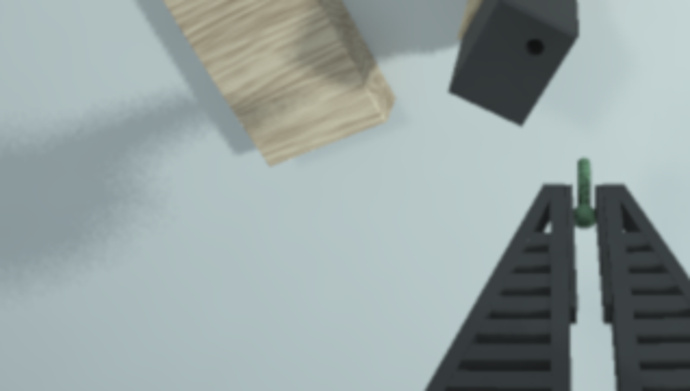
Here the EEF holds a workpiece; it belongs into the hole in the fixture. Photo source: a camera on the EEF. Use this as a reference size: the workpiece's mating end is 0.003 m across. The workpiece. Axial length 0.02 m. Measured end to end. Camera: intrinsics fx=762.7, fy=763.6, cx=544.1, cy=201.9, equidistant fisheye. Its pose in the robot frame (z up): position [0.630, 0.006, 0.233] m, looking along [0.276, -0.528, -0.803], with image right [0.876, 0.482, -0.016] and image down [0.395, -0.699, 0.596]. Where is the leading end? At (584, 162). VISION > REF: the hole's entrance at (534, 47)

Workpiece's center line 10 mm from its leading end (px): (584, 191)
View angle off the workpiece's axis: 37 degrees
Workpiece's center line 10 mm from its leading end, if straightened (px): (585, 188)
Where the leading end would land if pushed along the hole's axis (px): (581, 107)
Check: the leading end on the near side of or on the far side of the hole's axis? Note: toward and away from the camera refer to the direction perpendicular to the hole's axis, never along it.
Far side
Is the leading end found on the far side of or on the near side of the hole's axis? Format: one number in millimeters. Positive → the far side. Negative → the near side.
+16.6
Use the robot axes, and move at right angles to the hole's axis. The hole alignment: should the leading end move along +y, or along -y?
+y
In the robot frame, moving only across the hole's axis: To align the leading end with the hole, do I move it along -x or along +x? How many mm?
18.0 mm -x
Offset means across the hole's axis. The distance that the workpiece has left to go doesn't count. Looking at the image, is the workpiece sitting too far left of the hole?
No
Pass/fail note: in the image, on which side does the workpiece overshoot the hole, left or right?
Right
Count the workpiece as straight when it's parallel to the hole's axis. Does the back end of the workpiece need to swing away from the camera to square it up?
No
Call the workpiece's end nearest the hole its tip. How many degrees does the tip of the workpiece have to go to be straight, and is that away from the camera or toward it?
4°, away from the camera
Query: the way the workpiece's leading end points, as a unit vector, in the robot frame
[-0.01, 0.07, -1.00]
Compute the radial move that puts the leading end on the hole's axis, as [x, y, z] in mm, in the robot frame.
[-18.0, 8.9, 0.0]
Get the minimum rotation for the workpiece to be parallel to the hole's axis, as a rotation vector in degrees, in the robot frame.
[-4, -1, 0]
